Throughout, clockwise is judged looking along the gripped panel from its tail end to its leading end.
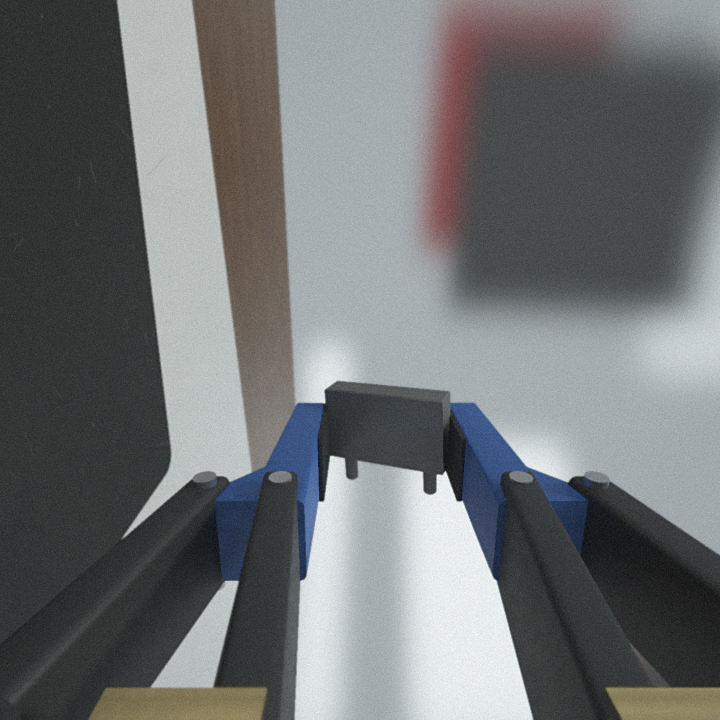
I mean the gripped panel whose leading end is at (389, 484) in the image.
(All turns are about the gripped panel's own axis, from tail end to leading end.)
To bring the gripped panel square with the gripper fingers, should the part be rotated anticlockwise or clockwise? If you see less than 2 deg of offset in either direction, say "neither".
anticlockwise
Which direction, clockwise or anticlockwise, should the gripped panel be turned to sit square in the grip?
anticlockwise
